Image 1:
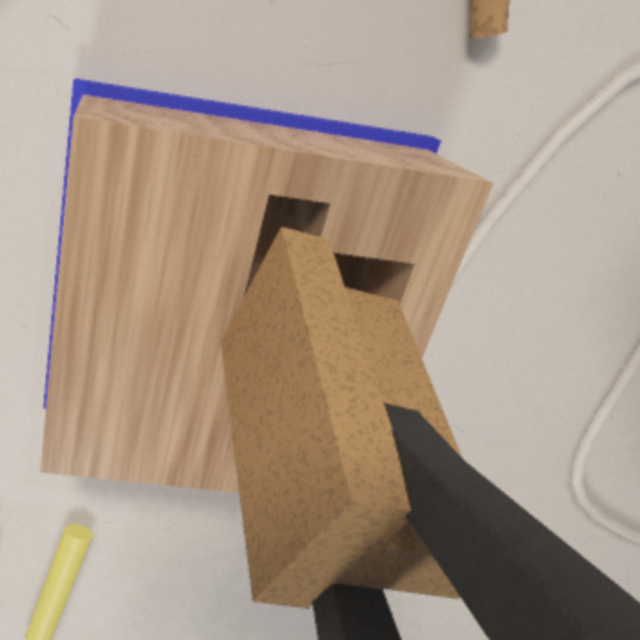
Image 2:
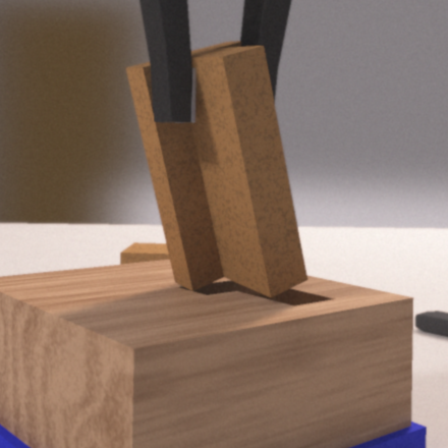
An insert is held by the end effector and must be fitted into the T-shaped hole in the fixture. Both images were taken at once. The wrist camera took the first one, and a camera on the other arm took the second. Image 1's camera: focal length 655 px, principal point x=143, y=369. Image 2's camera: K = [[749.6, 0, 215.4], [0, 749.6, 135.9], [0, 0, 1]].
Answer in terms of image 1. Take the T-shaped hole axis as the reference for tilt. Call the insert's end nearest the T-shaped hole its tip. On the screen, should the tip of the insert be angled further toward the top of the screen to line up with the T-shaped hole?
No
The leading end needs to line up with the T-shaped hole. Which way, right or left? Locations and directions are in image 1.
right
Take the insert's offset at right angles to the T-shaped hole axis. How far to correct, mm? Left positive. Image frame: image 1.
-4 mm
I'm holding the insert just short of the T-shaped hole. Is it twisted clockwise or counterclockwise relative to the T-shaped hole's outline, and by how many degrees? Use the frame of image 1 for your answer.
Clockwise, 8 degrees.
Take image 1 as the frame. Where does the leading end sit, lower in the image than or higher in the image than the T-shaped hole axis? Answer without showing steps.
lower
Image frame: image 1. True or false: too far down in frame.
True
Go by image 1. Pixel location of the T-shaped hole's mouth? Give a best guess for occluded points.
x=327, y=285
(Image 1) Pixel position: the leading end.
x=317, y=304
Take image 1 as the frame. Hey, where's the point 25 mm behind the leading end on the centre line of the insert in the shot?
x=336, y=370
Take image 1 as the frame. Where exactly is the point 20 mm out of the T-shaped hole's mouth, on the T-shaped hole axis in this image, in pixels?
x=348, y=314
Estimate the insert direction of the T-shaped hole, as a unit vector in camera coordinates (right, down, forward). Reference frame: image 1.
[-0.03, -0.49, 0.87]
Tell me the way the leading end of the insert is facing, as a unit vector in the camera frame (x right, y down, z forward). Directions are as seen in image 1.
[-0.01, -0.73, 0.68]
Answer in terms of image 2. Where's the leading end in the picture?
x=254, y=274
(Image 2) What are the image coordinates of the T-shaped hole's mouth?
x=268, y=290
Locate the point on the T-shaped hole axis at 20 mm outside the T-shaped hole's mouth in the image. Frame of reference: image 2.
x=269, y=233
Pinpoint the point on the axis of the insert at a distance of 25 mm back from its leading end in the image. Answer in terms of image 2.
x=240, y=206
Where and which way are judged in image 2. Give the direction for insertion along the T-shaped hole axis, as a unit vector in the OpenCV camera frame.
[-0.02, 1.00, -0.01]
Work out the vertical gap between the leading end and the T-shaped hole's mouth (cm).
0.6
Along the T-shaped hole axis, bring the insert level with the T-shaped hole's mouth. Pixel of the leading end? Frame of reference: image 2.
x=253, y=290
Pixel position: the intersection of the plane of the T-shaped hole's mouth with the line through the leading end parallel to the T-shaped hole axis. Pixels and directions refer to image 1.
x=312, y=296
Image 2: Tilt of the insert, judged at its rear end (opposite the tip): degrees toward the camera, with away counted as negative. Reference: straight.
13°
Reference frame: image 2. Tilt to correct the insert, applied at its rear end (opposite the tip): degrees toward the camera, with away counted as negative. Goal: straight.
-13°
